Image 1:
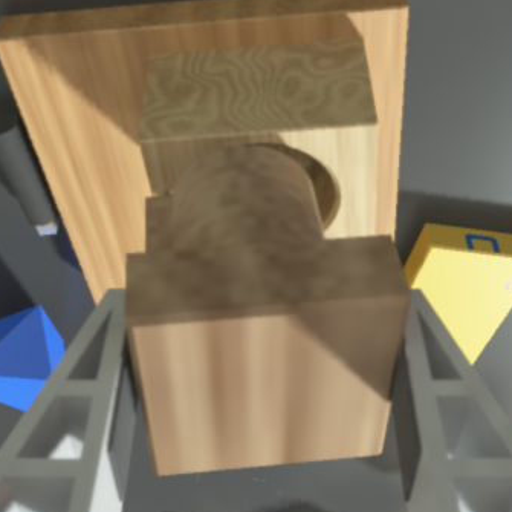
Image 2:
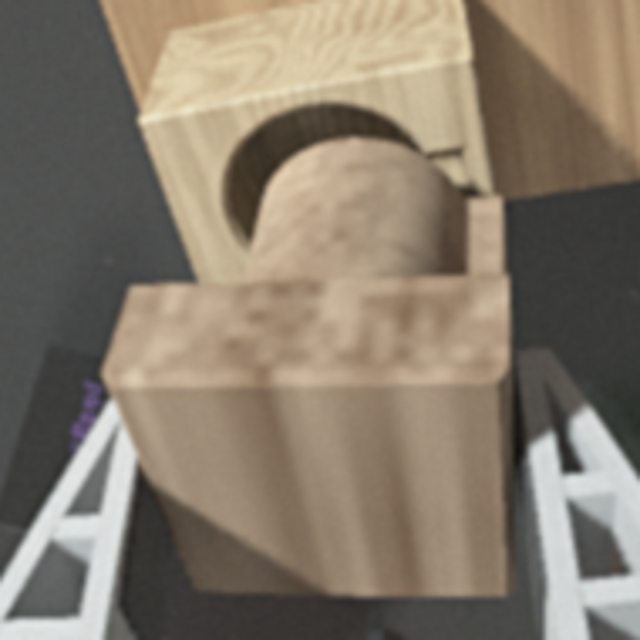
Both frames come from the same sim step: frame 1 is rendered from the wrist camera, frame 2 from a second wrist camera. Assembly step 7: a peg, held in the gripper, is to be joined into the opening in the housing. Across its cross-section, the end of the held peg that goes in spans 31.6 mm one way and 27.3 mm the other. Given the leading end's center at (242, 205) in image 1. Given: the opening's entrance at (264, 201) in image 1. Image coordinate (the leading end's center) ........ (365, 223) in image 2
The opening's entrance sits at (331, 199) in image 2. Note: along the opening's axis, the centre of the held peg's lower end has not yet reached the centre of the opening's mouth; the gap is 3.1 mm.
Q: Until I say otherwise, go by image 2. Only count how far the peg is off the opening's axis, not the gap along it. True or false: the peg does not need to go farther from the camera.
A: True
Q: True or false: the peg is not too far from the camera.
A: False
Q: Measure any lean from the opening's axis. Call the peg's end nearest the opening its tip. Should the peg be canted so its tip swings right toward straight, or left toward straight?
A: Left
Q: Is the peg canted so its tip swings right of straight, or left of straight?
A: Right
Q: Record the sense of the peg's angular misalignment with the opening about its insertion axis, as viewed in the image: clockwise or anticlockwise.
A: clockwise
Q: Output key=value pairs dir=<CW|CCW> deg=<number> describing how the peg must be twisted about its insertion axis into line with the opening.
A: dir=CCW deg=5
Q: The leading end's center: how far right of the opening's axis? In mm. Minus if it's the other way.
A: 5
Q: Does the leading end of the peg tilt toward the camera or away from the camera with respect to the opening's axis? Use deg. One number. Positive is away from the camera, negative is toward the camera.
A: -5
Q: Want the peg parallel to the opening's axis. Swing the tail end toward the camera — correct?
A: yes
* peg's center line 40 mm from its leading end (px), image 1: (266, 372)
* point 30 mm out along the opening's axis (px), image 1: (267, 326)
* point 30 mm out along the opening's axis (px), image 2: (323, 348)
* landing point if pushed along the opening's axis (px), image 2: (365, 210)
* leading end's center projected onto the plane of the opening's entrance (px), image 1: (242, 193)
